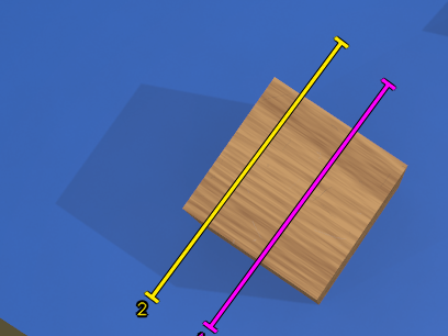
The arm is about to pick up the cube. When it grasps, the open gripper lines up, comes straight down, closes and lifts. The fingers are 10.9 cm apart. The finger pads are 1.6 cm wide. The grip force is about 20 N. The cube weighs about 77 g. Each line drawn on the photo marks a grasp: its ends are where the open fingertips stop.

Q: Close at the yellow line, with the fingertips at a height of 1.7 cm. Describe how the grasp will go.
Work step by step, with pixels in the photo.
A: Open fingertips: (151, 297) and (341, 42)
Way in: clear.
The fingers overlap it by 3.3 cm from their tips.
Width at the pads: 5.0 cm
Once gripped, the pads press on it head-on.
Weight: about 77 g
Center of mass: (298, 197), 2.2 cm horizontally from the middle of where it's gripped
The pads can hold that.
Answer: It's held firmly, and lifts cleanly.
